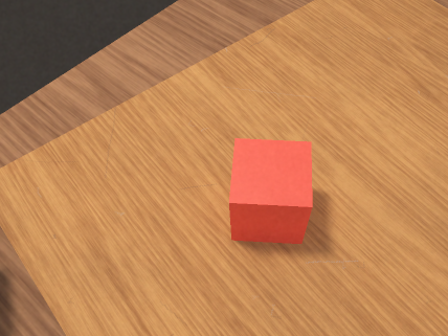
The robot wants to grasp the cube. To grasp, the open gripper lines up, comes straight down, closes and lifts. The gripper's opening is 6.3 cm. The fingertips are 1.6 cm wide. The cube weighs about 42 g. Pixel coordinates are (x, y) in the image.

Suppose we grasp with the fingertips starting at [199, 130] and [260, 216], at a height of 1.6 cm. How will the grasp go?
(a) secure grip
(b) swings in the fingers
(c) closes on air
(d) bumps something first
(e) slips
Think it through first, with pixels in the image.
Way in: a finger hits the cube at [277, 189].
Answer: d
